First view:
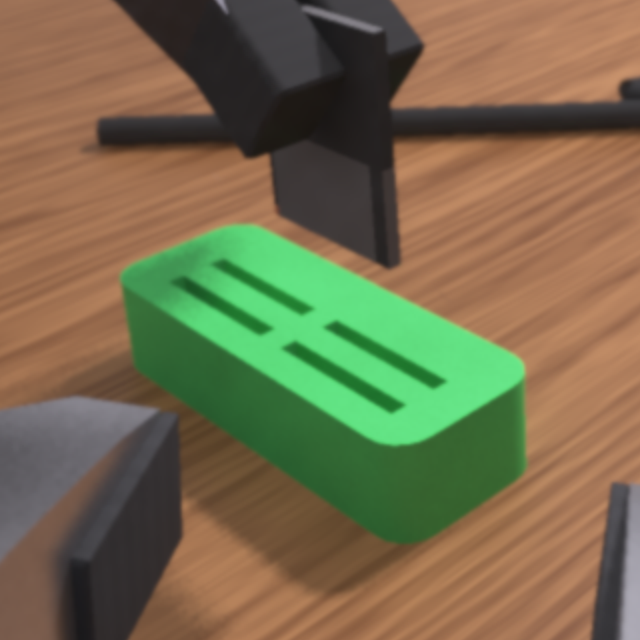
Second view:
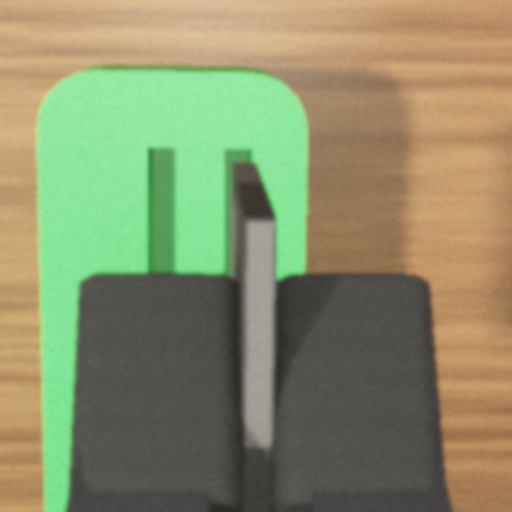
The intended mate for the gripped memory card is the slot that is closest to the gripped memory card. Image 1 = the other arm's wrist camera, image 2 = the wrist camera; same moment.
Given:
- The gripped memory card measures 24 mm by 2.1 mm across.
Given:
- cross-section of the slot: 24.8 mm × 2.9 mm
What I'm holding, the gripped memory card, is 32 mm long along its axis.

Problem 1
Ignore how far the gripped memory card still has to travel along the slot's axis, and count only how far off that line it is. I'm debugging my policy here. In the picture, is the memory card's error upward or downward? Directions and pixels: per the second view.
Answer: Upward
